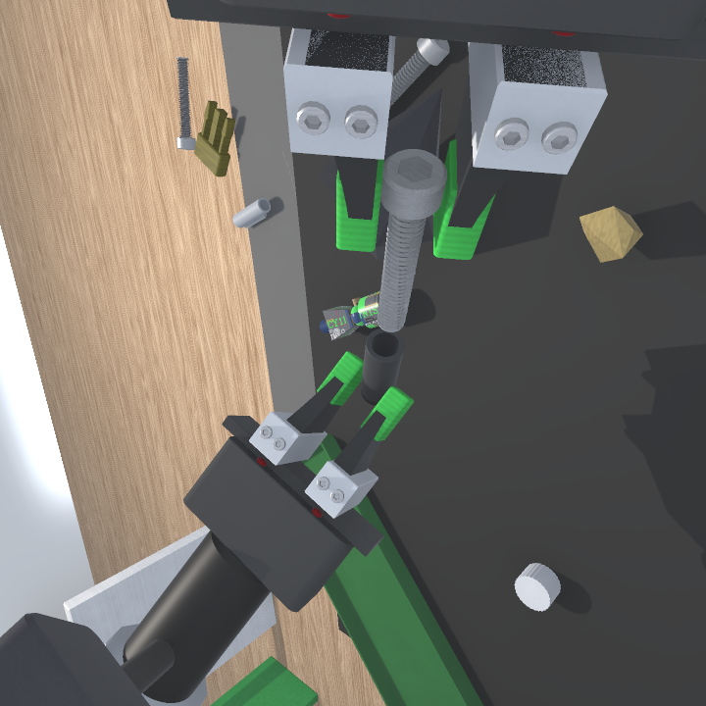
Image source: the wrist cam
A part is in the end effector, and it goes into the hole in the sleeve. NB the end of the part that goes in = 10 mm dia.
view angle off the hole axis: 29°
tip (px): (390, 321)
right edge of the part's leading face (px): (404, 323)
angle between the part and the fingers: 1°
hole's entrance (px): (385, 344)
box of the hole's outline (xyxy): [371, 332, 399, 356]
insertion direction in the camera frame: [-0.03, 0.47, 0.88]
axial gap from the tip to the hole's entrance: 2.98 cm
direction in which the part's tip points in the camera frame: [-0.02, 0.47, 0.88]
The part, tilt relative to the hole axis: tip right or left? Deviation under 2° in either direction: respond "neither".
neither
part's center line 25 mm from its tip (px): (397, 278)
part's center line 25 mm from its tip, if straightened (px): (398, 278)
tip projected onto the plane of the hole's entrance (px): (383, 360)
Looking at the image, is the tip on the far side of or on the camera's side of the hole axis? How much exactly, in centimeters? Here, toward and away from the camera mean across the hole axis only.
0.71 cm to the camera's side
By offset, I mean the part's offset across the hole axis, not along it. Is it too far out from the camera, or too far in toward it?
Too far in toward the camera, 7.1 mm.
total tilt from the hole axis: 1°
